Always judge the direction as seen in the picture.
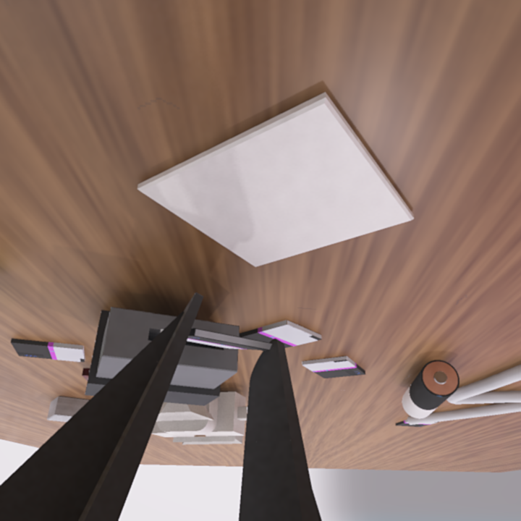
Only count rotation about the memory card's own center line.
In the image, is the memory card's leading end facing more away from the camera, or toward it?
Away
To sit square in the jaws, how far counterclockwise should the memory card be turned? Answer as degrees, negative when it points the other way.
-20
